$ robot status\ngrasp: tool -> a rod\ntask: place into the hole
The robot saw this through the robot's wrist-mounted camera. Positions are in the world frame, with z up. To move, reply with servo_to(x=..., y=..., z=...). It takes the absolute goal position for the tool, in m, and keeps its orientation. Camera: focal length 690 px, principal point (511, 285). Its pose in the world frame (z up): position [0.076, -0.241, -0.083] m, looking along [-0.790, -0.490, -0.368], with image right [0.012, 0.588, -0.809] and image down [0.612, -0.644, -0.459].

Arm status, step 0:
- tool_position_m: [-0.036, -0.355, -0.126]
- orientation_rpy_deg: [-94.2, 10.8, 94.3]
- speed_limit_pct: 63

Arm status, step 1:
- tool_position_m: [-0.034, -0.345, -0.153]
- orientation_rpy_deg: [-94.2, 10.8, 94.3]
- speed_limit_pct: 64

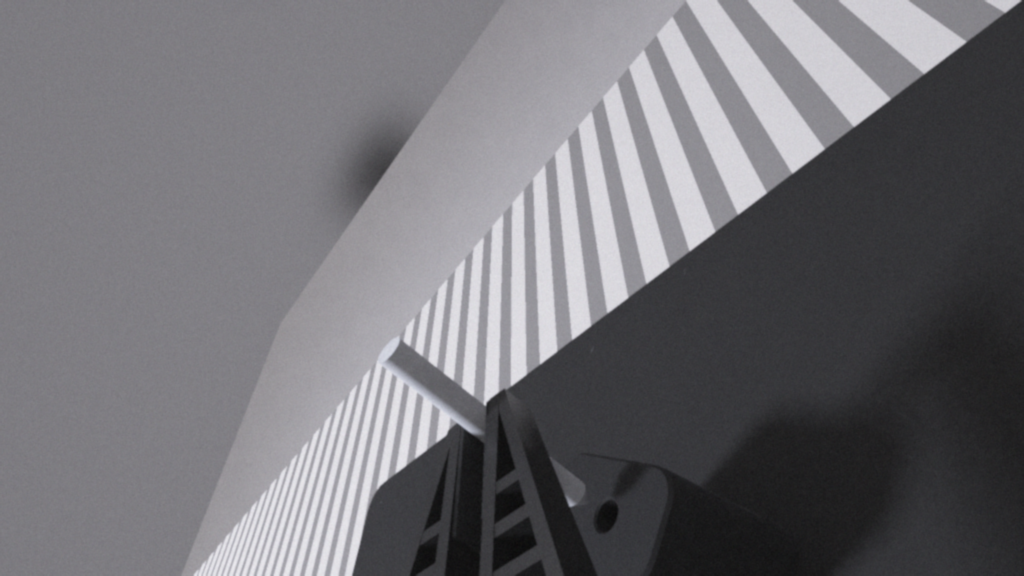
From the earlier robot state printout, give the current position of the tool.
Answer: [-0.034, -0.345, -0.153]
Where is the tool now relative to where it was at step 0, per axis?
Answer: [0.002, 0.010, -0.027]
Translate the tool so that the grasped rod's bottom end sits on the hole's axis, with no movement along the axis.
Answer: servo_to(x=-0.032, y=-0.344, z=-0.153)
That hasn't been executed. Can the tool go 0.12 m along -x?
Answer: servo_to(x=-0.154, y=-0.345, z=-0.153)
